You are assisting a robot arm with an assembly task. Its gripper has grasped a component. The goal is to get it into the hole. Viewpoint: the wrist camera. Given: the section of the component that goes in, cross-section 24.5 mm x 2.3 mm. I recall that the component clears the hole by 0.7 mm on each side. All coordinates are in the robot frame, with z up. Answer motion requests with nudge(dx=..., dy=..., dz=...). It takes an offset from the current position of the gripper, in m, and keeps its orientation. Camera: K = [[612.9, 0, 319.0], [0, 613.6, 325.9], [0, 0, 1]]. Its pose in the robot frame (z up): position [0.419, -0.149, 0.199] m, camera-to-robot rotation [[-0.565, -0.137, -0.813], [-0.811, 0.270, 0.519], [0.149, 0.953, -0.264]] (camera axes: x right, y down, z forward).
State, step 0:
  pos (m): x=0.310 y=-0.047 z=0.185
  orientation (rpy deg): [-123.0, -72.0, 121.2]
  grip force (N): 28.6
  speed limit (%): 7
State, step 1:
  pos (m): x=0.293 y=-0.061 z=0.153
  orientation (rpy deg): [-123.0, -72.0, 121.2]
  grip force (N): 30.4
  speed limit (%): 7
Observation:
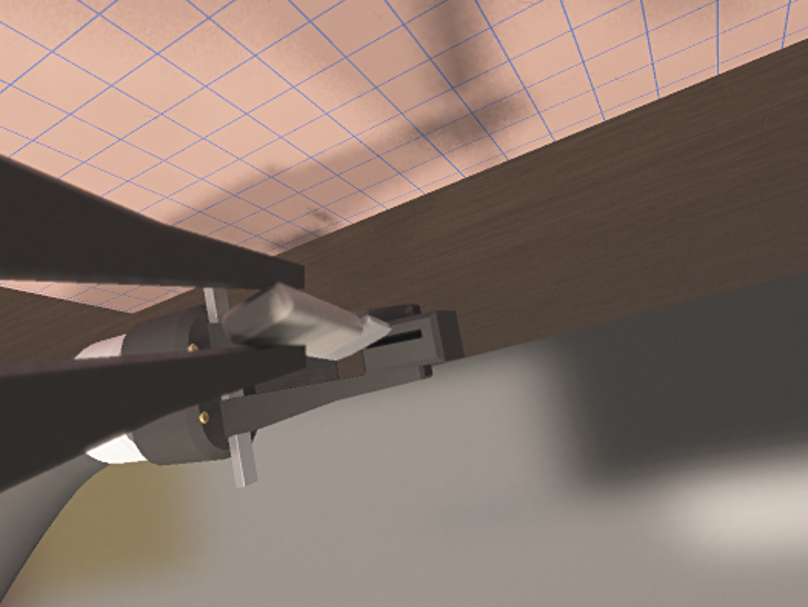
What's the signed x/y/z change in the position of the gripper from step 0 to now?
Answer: x=-0.017 y=-0.014 z=-0.032
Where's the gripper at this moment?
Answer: x=0.293 y=-0.061 z=0.153
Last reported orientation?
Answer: [-123.0, -72.0, 121.2]
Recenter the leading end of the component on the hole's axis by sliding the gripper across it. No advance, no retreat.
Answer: nudge(dx=0.000, dy=-0.004, dz=0.000)
